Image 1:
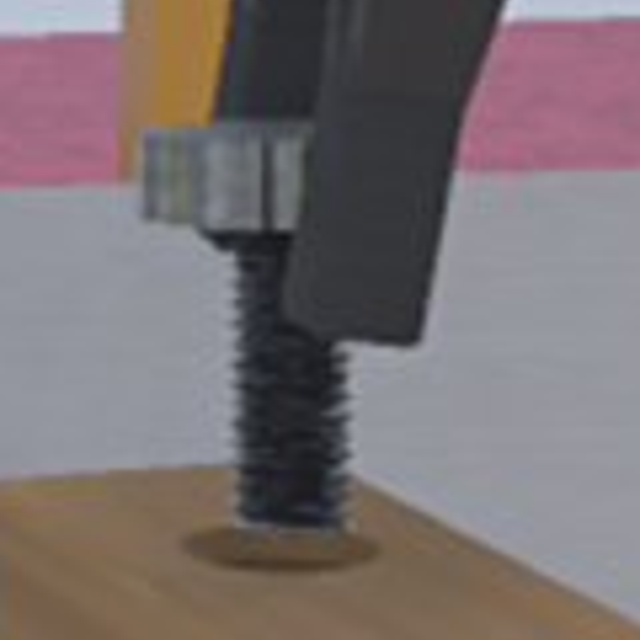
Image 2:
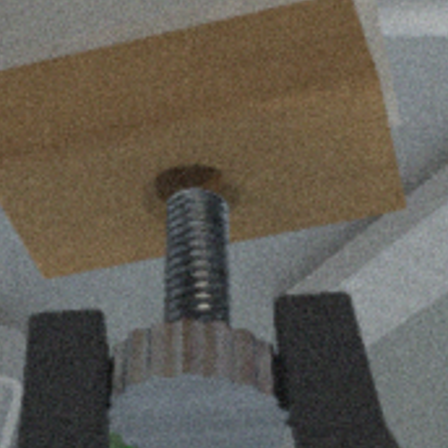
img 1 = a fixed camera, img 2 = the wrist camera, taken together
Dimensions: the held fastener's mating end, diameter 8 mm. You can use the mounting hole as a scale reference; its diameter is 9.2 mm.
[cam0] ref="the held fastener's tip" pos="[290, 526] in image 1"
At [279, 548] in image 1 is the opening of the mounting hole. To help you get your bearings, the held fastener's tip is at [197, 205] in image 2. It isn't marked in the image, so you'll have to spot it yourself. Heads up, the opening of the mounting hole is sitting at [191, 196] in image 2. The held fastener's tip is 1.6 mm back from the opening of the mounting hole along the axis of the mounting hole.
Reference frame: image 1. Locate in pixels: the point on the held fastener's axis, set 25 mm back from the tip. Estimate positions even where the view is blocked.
[291, 135]
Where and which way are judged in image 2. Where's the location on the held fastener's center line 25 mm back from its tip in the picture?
[197, 418]
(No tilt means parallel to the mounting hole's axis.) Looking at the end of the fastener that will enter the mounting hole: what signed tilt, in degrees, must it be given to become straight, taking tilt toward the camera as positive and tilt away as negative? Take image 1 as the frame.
-5°
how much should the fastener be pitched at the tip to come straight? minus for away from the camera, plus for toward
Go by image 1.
-5°
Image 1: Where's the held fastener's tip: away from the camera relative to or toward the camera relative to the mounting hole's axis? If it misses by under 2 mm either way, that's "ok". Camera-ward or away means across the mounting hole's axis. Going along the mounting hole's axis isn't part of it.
ok
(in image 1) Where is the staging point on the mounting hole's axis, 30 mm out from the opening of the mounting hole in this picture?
[292, 85]
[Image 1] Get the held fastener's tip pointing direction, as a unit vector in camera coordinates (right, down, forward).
[0.03, 0.99, 0.12]
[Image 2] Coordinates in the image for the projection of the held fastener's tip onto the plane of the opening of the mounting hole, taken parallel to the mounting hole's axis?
[196, 194]
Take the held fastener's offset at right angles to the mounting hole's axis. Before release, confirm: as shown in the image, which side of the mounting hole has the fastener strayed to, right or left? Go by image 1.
Right
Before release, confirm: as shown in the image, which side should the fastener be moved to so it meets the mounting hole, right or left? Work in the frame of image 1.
Left
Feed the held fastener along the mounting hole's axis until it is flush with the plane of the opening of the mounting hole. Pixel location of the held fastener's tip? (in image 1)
[289, 550]
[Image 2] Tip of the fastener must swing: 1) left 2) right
1
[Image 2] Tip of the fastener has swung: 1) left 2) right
2
